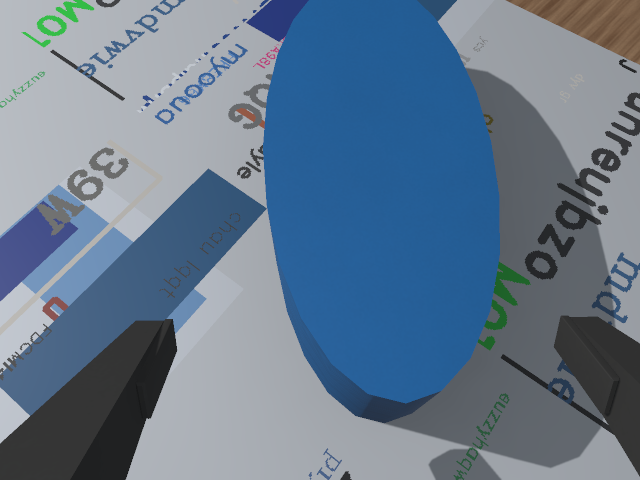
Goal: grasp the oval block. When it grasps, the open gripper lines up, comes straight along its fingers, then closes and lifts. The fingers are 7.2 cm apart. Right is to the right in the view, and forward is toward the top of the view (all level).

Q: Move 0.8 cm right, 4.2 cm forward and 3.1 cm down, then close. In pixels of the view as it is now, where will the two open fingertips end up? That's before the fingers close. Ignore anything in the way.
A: (248, 214) and (506, 212)

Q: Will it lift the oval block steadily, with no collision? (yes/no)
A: yes

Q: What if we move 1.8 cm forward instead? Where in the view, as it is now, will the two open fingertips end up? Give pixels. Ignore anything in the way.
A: (186, 248) and (539, 245)

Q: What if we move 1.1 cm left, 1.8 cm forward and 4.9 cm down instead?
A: (185, 318) and (434, 316)

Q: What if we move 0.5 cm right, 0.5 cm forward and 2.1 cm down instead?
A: (220, 335) and (533, 332)
